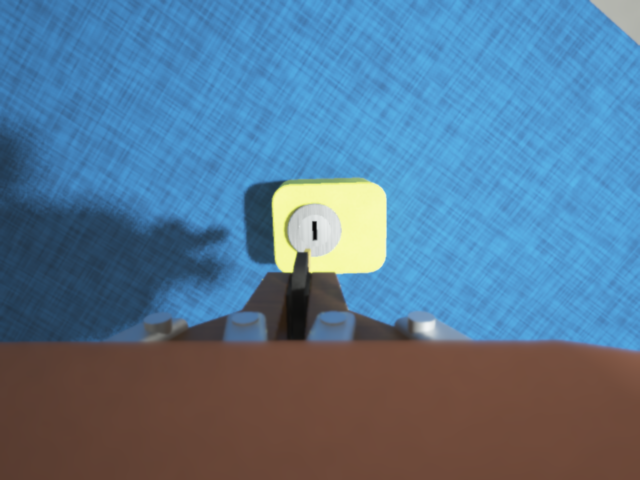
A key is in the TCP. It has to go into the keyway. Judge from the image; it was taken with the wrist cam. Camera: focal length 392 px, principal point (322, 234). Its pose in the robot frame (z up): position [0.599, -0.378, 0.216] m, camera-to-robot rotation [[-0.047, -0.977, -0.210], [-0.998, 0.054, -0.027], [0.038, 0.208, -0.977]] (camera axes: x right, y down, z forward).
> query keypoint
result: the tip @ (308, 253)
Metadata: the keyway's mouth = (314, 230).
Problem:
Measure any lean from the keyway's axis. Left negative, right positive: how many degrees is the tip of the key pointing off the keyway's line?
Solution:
3°

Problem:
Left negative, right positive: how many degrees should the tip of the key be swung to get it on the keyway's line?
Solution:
-3°

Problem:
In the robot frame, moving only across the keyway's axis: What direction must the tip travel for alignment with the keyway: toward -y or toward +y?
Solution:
-y

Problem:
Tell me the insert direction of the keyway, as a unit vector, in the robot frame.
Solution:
[0.00, 0.00, -1.00]

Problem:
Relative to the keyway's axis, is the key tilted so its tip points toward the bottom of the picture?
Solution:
No

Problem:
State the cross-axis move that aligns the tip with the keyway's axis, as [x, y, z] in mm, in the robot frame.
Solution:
[-0.1, -3.1, 0.0]

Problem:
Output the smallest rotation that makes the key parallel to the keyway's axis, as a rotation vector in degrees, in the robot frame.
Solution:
[3, 1, 0]

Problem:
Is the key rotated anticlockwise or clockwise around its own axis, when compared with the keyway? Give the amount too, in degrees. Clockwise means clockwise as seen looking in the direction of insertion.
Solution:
Clockwise, 1°

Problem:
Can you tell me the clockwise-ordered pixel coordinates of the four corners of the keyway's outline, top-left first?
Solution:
(311, 221), (317, 220), (317, 240), (312, 240)

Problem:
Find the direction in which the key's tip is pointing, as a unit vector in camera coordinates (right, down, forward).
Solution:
[0.01, -0.23, 0.97]

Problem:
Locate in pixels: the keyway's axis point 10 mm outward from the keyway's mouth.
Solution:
(315, 235)

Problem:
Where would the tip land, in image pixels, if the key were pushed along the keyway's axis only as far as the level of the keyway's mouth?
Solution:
(307, 231)

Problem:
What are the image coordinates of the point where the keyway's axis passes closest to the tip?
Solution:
(316, 253)
